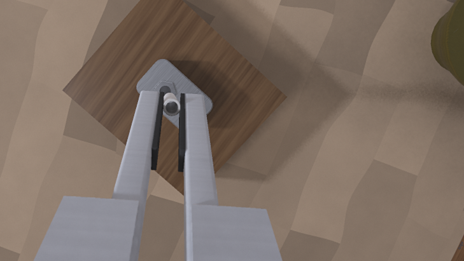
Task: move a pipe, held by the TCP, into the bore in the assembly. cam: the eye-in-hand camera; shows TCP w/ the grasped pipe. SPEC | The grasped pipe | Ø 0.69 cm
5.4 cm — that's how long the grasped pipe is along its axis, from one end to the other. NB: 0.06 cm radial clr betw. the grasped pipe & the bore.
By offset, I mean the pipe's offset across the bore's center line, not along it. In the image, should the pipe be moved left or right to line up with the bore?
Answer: Left
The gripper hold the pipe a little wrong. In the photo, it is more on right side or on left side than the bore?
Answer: Right side
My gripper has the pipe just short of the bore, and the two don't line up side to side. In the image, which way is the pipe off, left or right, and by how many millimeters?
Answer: Right, 3.8 mm
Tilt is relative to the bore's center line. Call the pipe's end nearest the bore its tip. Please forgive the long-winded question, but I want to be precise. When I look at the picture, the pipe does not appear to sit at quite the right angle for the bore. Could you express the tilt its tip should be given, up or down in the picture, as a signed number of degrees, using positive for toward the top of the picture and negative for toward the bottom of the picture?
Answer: +2°
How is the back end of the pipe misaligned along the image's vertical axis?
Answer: Tilted up
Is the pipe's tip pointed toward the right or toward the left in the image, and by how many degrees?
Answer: Toward the left, 2°
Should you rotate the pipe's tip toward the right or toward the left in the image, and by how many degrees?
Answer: Toward the right, 2°
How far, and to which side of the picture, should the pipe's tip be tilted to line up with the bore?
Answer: 2° to the right
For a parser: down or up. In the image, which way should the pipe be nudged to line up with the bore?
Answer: up
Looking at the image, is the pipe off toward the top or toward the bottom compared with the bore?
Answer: It's off toward the bottom of the image.
